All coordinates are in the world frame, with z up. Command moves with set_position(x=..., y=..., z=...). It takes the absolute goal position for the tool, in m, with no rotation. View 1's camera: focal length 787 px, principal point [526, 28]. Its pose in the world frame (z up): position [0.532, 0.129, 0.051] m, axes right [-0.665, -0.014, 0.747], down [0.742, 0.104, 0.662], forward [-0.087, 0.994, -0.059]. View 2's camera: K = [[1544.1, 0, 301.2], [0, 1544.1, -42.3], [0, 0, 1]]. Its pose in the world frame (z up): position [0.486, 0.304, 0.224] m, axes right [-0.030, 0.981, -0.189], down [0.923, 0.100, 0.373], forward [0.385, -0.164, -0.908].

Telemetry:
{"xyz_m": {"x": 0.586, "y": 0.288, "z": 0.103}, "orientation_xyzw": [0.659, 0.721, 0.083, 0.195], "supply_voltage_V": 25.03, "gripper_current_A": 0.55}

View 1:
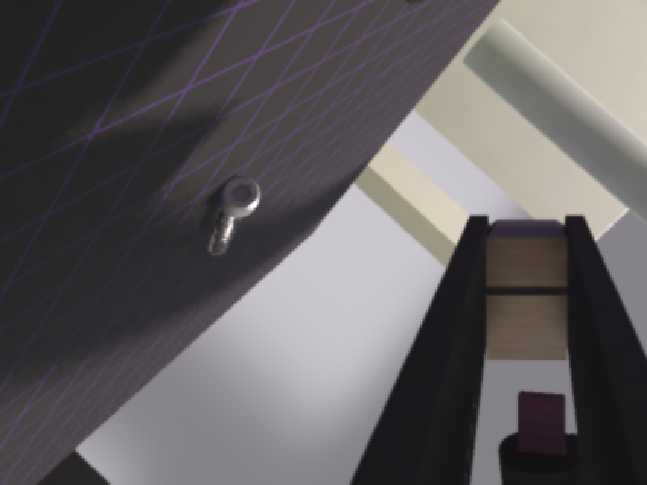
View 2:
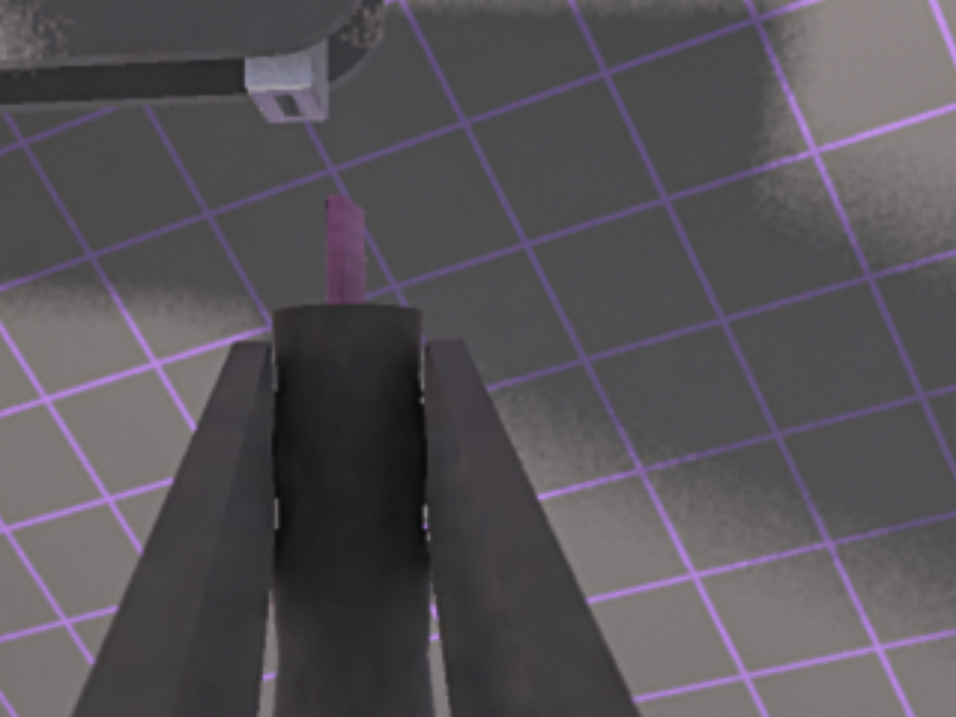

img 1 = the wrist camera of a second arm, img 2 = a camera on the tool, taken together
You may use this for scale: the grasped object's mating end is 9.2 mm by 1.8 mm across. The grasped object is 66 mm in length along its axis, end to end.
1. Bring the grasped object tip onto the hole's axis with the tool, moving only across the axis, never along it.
set_position(x=0.589, y=0.282, z=0.101)
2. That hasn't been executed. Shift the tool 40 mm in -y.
set_position(x=0.586, y=0.248, z=0.103)
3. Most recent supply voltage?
25.03 V
